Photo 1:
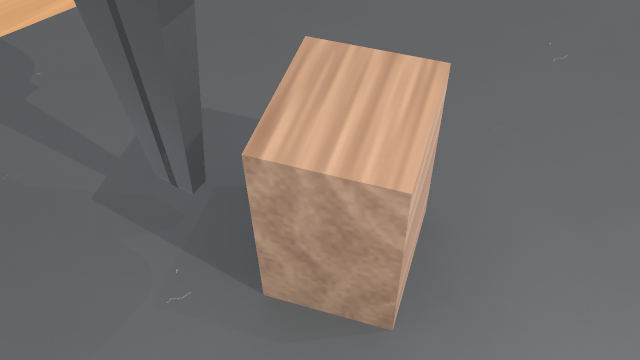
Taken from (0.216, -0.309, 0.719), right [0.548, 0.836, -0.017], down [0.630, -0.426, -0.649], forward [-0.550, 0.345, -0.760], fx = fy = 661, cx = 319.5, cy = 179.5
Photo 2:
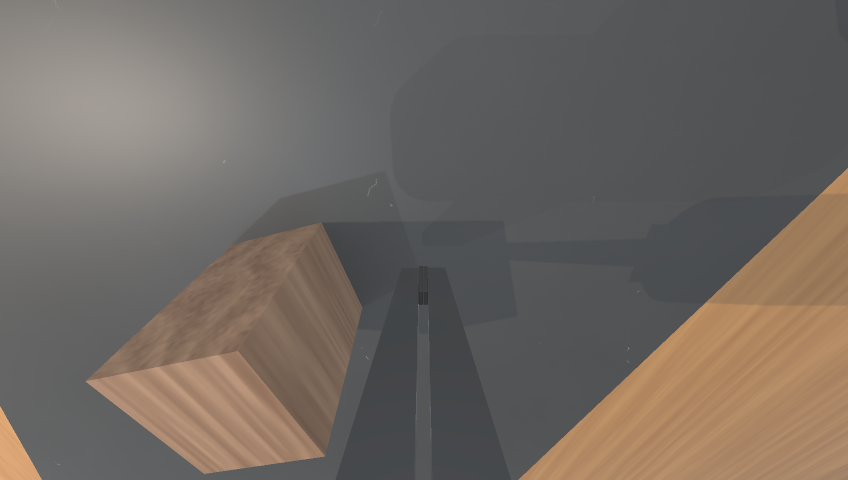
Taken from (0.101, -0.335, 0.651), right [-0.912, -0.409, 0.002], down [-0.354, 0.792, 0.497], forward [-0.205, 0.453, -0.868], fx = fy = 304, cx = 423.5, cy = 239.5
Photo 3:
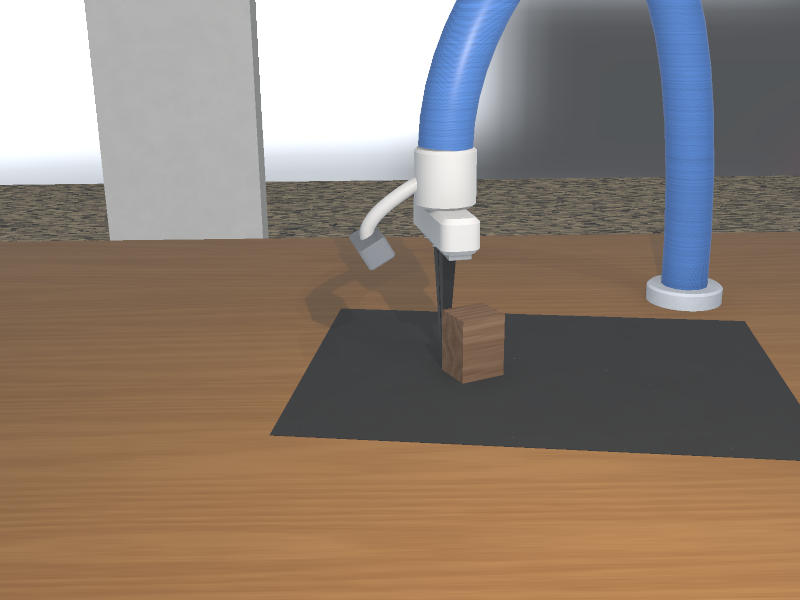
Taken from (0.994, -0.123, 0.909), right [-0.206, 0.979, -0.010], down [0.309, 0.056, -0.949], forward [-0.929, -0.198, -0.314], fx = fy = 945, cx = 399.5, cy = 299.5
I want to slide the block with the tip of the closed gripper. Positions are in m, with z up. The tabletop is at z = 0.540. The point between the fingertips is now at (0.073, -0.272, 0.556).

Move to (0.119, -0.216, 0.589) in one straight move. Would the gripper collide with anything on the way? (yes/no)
yes
